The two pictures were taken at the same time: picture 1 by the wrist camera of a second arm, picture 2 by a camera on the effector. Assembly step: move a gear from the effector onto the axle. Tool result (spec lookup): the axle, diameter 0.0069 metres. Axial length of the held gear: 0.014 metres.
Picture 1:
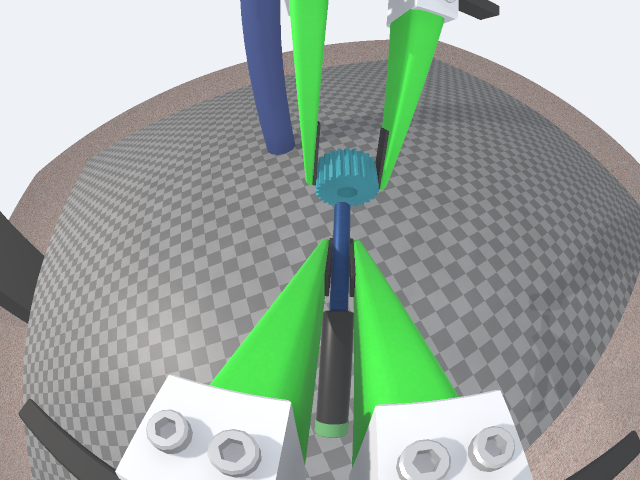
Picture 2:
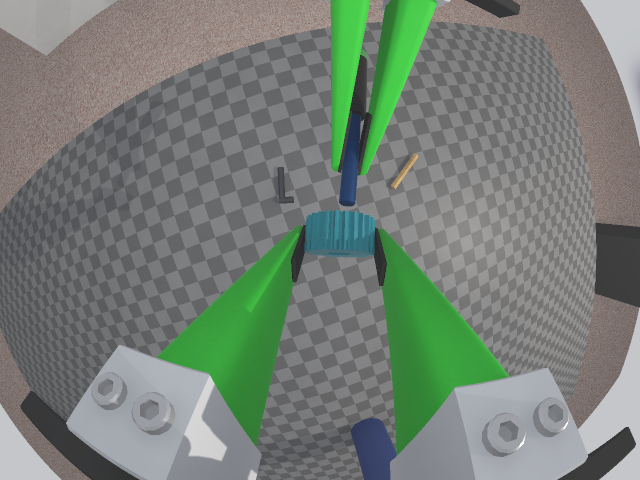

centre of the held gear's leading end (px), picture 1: (347,192)
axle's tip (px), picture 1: (342,205)
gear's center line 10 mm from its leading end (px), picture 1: (346,174)
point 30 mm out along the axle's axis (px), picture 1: (343,152)
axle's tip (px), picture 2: (347,204)
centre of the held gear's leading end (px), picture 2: (340,219)
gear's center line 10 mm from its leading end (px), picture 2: (339,243)
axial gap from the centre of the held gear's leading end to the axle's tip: 7 mm
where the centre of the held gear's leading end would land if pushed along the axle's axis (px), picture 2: (342,204)
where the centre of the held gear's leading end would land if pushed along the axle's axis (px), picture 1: (347,205)
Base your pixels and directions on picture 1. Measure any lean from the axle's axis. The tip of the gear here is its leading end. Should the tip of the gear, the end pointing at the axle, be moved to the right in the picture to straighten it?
No
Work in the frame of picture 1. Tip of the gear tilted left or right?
Right
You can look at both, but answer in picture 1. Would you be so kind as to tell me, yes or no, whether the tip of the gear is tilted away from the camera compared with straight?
Yes
